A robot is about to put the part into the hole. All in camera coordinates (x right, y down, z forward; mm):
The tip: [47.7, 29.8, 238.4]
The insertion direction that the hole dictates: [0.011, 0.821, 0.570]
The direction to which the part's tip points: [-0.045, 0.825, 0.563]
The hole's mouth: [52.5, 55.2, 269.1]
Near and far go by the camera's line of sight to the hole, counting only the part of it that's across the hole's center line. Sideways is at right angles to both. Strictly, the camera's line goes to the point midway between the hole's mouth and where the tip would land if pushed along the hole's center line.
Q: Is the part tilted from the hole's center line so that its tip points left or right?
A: left

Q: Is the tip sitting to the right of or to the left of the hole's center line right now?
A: left

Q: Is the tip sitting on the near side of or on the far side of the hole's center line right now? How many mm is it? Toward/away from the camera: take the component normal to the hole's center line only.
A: 11.4 mm to the near side

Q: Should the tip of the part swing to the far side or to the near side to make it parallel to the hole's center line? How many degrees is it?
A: 1° to the far side
